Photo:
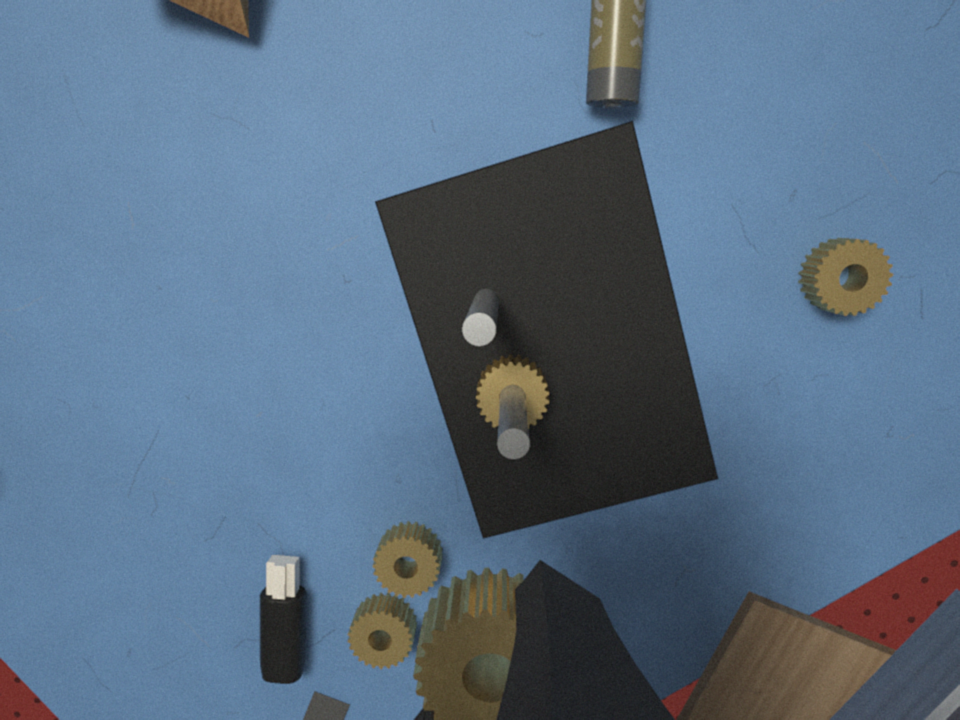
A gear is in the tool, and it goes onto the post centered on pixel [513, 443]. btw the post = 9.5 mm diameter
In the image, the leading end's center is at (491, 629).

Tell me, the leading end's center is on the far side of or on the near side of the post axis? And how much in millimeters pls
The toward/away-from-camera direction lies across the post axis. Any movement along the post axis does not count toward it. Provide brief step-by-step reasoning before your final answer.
Leading end at (491, 629), post at (513, 443)
Gap along the axis ≈ 70.7 mm
Pushed straight on, it lands at (497, 486)
Its miss has a component of 42.8 px to the far side
Scale that way ≈ 3.15 px/mm
Offset = 42.8 / 3.15 = 13.6 mm
So: 13.6 mm to the far side

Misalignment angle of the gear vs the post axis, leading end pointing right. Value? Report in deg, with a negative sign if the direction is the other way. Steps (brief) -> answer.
Leading end at (491, 629)
10 mm back along its center line: (490, 663)
If it were straight, that would be at (489, 663)
The difference has a component of 0.5 px right
At about 5.5 px/mm, that's 0.5 / 5.5 = 0.1 mm
Its tail end leans asin(0.1 / 10) = 1° that way, so its leading end points left
So: -1

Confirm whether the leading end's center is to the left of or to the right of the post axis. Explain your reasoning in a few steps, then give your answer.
Leading end at (491, 629), post at (513, 443)
Gap along the axis ≈ 70.7 mm
Pushed straight on, it lands at (497, 486)
Its miss has a component of 15.5 px left
Scale that way ≈ 3.35 px/mm
Offset = 15.5 / 3.35 = 4.6 mm
So: left
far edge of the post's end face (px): (513, 458)
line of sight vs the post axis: 20°
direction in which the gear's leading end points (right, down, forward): [0.03, -0.22, 0.98]
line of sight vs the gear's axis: 35°
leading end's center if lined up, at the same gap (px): (516, 567)
